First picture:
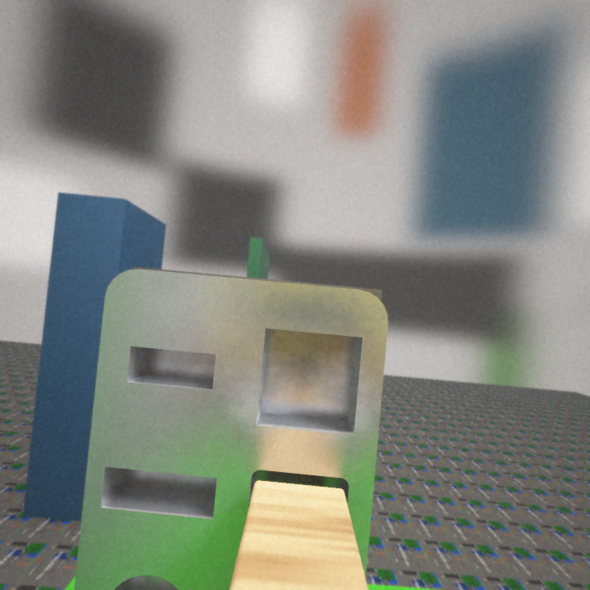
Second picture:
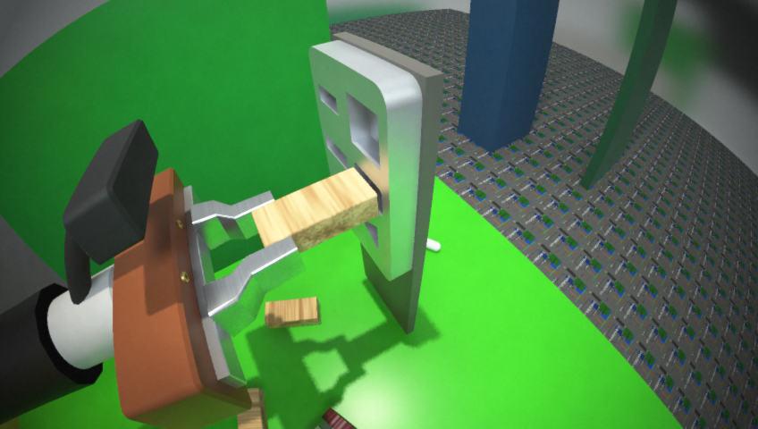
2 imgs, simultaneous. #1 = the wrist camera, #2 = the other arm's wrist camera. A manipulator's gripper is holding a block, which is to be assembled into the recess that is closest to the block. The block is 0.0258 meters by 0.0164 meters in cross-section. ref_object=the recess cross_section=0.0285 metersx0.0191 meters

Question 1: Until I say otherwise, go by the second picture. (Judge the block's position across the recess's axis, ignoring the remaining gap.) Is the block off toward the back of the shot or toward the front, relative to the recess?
Toward the back
